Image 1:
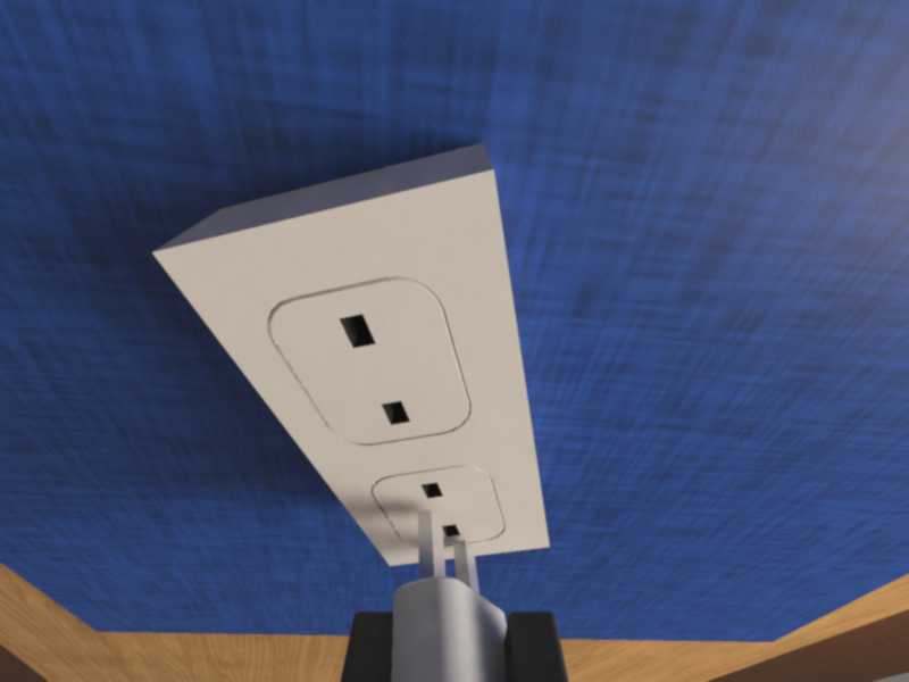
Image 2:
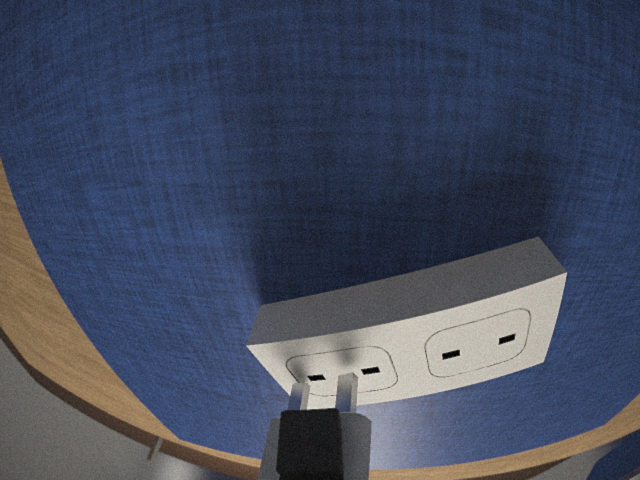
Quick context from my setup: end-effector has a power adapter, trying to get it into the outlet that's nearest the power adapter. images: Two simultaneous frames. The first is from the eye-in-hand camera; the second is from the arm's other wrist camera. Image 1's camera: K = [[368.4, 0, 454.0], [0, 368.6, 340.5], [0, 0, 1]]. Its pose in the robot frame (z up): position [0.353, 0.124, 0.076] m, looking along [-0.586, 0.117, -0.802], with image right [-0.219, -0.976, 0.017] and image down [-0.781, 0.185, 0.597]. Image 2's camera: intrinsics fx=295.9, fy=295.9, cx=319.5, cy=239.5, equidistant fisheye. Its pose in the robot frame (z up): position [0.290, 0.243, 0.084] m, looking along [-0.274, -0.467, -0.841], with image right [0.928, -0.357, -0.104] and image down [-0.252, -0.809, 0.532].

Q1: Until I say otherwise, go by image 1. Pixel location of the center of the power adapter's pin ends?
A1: (447,530)

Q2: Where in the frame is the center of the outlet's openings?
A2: (442,511)

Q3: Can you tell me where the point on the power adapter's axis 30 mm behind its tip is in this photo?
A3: (458,666)

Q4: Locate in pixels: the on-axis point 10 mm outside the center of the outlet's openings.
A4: (441,549)

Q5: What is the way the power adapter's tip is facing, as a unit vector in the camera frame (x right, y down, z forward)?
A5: [-0.10, -0.62, 0.78]

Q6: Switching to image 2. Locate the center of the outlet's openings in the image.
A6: (342,374)

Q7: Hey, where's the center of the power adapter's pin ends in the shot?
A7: (323,380)

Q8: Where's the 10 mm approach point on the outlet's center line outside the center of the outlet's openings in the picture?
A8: (341,397)

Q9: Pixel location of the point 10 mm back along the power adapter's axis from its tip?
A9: (320,402)

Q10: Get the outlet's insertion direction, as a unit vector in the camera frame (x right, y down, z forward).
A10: [0.10, -0.53, 0.84]

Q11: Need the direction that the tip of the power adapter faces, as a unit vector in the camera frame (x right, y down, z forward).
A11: [0.12, -0.60, 0.79]

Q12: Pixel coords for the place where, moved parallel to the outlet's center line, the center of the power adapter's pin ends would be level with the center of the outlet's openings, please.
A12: (324,376)

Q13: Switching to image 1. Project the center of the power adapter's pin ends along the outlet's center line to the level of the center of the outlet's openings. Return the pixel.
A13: (447,525)

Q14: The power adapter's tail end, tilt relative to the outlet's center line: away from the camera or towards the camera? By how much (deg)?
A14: away, 1°

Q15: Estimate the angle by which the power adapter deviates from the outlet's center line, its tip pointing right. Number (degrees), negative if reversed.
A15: -5

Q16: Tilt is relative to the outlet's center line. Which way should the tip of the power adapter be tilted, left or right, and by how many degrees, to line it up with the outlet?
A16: Right, 5 degrees

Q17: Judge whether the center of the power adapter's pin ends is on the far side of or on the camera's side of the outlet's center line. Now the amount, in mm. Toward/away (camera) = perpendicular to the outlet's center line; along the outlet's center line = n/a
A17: far side, 7.4 mm

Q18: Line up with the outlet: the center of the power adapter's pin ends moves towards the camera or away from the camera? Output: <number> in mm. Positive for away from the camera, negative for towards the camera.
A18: -7.4

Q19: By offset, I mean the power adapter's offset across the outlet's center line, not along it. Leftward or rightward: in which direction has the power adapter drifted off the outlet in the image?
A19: Rightward

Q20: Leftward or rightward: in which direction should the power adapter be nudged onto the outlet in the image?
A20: Leftward

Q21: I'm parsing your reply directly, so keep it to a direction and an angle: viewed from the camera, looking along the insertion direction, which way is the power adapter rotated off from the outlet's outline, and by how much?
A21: counterclockwise 13°

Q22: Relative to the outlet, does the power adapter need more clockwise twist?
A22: Yes.

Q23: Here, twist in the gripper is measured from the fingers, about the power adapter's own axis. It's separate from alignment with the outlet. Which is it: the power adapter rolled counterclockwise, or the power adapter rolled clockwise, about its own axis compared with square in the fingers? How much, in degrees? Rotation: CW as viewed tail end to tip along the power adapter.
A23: counterclockwise, 25°
